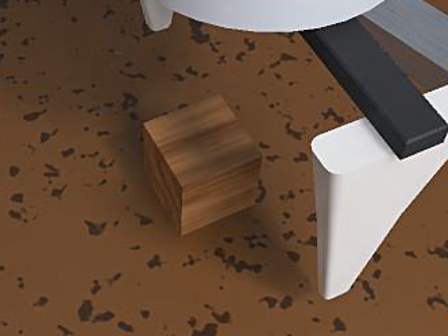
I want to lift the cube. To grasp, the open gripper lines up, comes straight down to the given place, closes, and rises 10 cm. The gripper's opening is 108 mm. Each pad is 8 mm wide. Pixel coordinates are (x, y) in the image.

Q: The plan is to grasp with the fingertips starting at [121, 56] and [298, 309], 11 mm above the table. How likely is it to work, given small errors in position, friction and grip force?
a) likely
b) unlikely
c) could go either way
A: a
